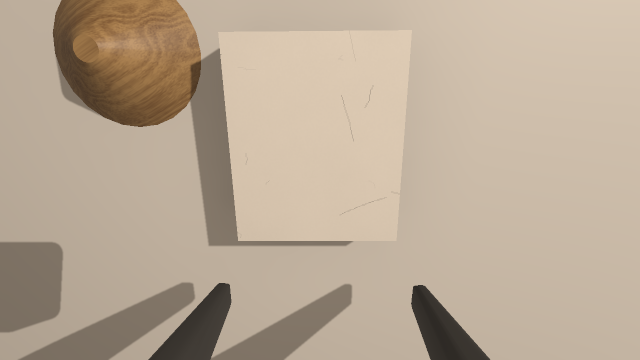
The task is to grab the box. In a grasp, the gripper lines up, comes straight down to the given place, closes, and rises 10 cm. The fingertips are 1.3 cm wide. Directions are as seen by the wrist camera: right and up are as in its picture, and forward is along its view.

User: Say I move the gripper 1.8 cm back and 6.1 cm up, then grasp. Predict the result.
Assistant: The fingers miss it, and close on air.

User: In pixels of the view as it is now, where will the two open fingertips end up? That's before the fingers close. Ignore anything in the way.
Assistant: (218, 151) and (425, 153)
